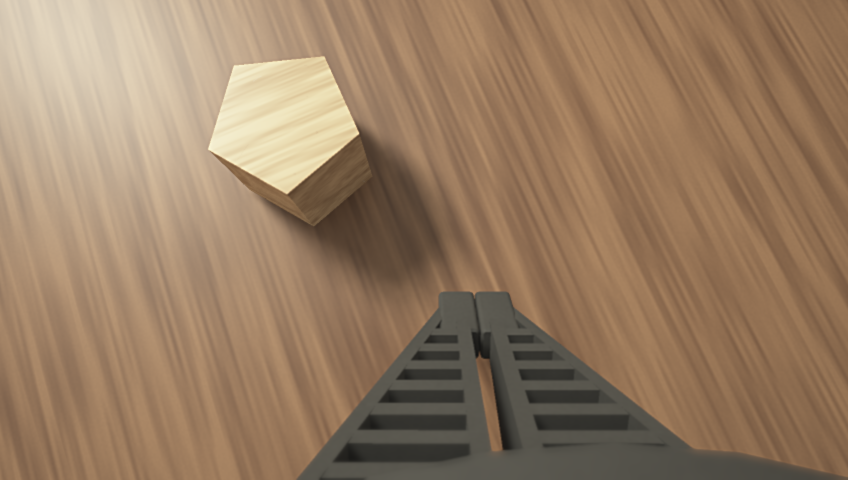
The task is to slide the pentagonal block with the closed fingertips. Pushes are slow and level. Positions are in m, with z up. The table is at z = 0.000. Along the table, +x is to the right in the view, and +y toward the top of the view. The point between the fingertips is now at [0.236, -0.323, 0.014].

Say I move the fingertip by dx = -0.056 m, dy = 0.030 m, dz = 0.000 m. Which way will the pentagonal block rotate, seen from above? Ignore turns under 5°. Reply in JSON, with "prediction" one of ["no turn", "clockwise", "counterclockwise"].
{"prediction": "clockwise"}
